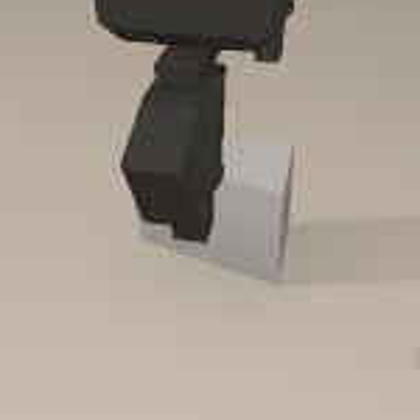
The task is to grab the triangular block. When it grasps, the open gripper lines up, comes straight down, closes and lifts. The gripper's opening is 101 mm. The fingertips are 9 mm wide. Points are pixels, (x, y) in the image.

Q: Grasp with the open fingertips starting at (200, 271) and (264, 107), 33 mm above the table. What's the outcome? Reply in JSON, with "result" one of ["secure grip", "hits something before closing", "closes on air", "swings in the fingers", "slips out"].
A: {"result": "secure grip"}
